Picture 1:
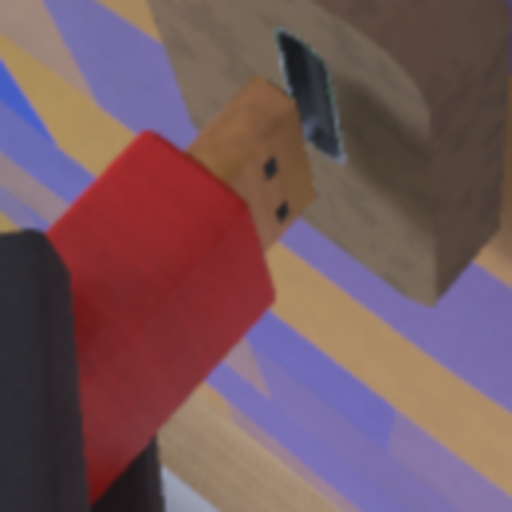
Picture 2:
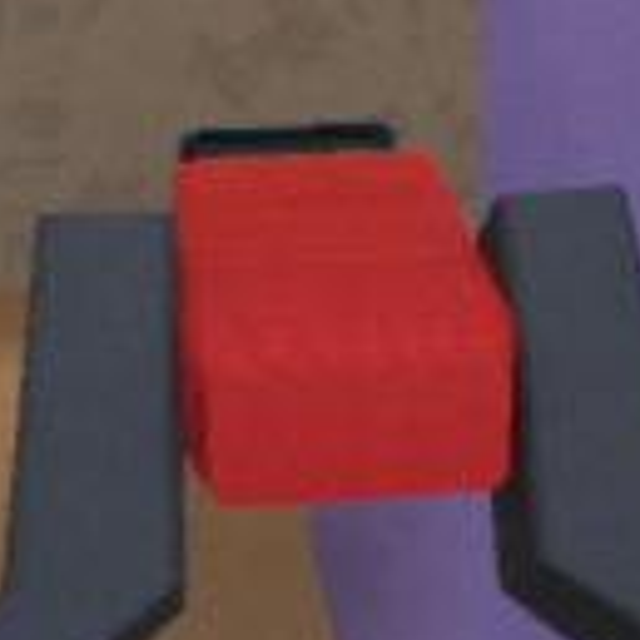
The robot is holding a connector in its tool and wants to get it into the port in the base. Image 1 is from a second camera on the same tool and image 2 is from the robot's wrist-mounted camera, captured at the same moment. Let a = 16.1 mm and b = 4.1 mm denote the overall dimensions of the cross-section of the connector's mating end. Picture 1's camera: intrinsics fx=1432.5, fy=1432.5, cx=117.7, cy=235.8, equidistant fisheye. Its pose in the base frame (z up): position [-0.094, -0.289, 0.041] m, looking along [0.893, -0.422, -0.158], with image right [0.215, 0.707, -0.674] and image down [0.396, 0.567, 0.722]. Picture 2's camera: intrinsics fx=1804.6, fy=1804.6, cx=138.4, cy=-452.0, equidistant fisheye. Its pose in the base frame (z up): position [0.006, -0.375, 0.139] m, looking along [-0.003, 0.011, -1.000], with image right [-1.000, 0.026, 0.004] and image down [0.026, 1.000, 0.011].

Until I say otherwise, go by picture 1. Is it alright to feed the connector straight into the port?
Not yet. Shift the connector 0.7 mm left and 0.5 mm to the far side. Then guide it straight in.
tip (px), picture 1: (288, 138)
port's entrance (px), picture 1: (311, 98)
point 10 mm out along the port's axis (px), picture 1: (219, 199)
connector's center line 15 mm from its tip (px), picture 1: (145, 293)
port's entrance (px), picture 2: (287, 152)
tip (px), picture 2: (294, 178)
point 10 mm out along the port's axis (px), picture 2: (299, 199)
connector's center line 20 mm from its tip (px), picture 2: (322, 287)
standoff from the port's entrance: 3.5 mm
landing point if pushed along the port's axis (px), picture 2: (290, 162)
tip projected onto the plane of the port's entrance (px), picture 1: (319, 103)

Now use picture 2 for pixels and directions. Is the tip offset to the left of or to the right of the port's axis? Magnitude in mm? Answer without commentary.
0.0 mm
